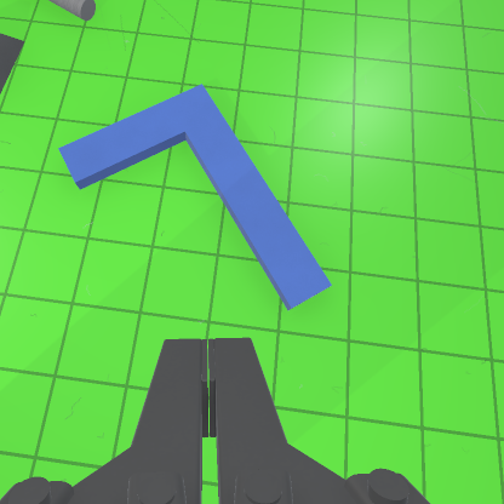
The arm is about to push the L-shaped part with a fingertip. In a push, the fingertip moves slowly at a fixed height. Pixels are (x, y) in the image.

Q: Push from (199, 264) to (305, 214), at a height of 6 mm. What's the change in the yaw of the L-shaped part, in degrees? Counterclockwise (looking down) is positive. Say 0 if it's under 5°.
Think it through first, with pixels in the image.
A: In the image, it goes mostly right.
The center of mass is at (202, 173).
The push's line passes below the center of mass.
Pushing right, below the center of mass, turns it counterclockwise.
Answer: 26
